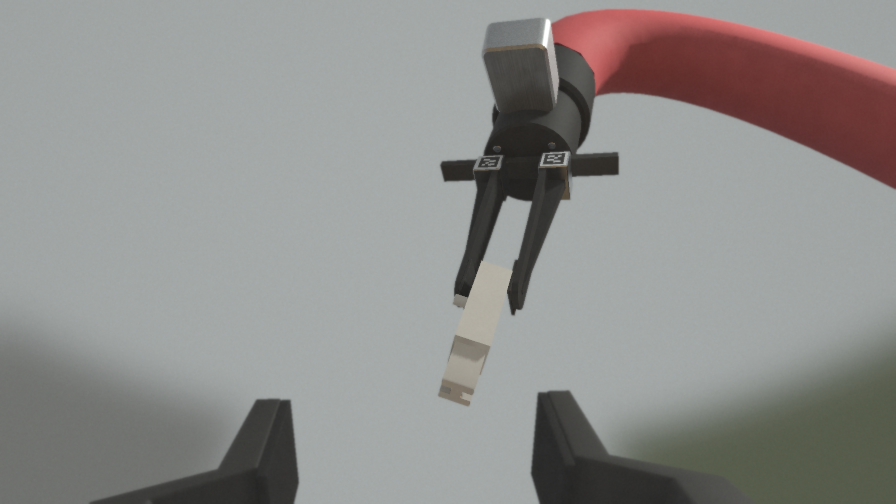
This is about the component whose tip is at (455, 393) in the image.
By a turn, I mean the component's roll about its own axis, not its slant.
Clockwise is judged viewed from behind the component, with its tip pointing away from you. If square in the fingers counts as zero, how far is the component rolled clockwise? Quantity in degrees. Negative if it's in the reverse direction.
-21.5
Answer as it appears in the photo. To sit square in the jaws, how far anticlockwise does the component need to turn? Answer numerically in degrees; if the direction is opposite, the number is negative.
+21.5
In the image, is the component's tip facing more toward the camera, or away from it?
Toward
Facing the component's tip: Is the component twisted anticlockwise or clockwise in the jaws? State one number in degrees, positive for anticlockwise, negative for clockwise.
-21.5
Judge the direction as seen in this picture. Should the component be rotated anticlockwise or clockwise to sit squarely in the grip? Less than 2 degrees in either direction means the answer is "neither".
Anticlockwise
